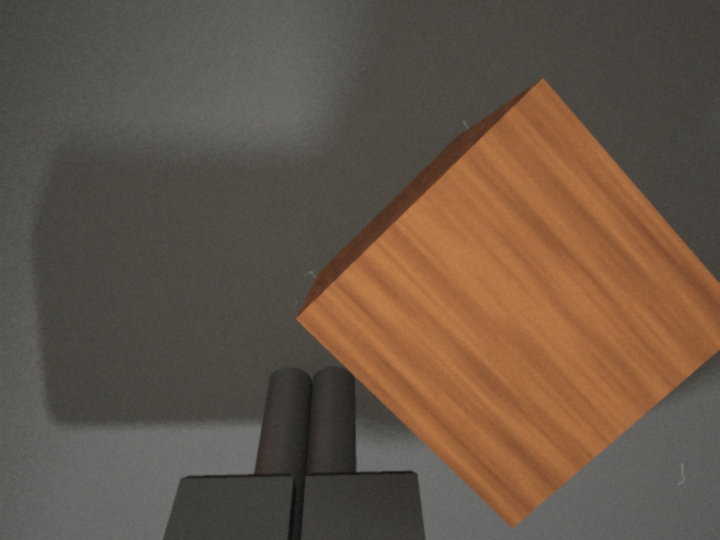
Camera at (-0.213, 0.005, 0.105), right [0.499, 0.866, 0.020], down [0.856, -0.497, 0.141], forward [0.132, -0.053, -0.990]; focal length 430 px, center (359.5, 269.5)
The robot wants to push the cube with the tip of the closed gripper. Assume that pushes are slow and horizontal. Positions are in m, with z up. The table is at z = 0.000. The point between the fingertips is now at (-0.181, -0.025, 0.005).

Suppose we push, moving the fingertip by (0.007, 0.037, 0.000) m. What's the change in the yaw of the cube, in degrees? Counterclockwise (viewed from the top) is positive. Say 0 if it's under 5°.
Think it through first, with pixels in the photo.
The push goes from (312, 383) to (458, 333).
In the photo, it goes mostly right.
The center of mass is at (478, 289). Projected to the push's height, it's at (456, 275).
The push's line passes below the center of mass.
Pushing right, below the center of mass, turns it counterclockwise.
Answer: 36
